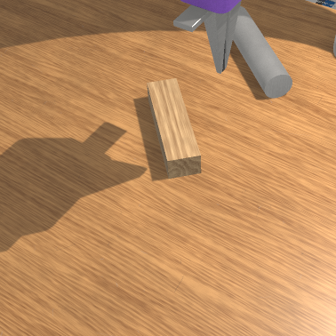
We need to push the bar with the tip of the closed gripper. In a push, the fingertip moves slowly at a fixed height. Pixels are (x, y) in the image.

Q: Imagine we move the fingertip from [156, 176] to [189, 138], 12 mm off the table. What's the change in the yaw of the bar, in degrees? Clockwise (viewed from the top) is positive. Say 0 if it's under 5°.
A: -34
